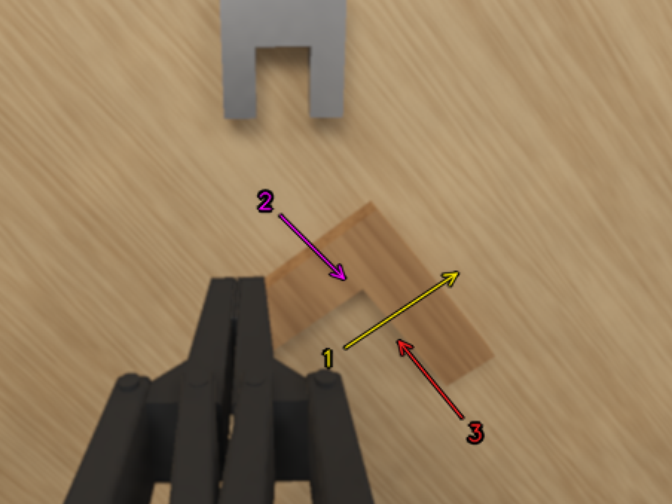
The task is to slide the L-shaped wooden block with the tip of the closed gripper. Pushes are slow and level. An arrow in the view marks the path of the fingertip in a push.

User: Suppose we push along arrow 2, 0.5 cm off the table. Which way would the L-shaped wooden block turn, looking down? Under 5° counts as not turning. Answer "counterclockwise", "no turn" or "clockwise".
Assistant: no turn
